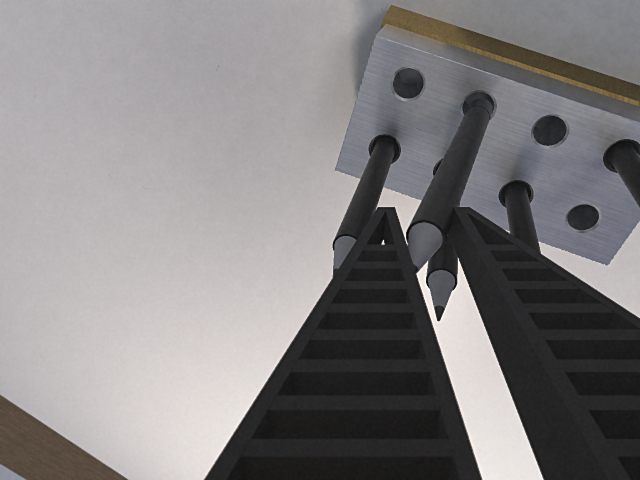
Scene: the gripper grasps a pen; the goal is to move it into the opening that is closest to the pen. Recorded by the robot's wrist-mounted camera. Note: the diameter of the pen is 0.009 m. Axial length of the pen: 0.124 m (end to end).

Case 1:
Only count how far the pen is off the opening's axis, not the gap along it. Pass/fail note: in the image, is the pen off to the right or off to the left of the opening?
Off to the right
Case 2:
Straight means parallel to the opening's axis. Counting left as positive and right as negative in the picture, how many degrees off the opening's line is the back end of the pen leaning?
8°
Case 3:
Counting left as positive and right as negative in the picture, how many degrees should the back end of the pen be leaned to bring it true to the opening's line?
-8°
